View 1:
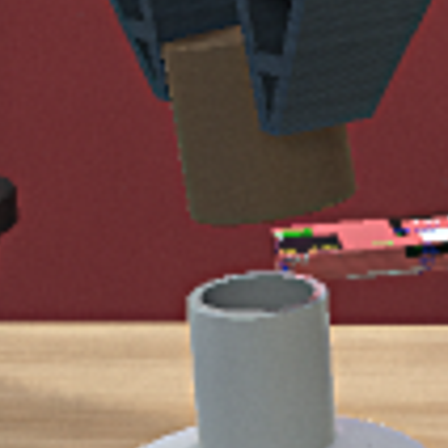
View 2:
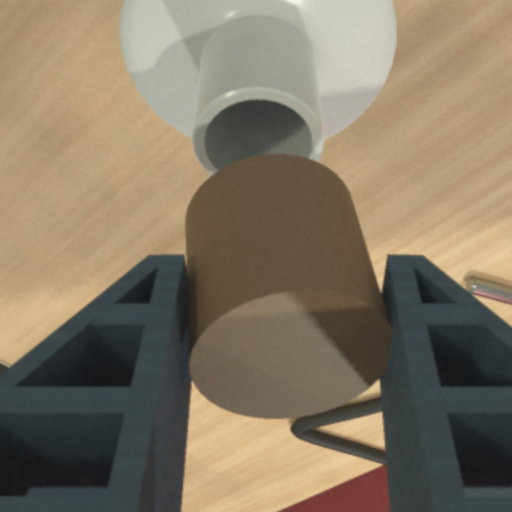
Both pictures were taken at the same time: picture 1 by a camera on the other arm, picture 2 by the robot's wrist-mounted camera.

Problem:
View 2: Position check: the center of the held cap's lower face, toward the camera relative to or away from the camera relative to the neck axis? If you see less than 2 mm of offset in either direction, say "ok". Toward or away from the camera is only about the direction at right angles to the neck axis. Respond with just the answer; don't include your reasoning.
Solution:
away
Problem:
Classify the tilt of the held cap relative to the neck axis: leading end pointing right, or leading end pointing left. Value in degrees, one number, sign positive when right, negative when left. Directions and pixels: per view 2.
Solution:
-6
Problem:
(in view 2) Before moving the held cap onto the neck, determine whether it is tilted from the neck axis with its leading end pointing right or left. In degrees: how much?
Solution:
left, 6°
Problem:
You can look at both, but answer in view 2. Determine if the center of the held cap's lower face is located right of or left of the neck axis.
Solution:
right
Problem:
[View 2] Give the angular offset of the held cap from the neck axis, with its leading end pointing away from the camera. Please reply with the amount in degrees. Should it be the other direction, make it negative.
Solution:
3
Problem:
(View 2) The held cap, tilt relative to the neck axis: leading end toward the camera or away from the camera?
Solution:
away
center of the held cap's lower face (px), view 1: (273, 203)
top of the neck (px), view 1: (257, 292)
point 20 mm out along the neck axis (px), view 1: (246, 143)
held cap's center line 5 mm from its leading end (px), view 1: (267, 166)
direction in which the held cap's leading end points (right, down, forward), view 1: [0.16, 0.99, -0.01]
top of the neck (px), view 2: (258, 144)
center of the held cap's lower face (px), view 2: (270, 221)
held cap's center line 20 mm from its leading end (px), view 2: (289, 338)
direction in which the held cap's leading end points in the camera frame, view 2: [-0.13, -0.67, 0.73]
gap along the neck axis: 1.1 cm
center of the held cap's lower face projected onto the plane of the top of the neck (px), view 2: (269, 168)
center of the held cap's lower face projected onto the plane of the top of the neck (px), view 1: (279, 282)
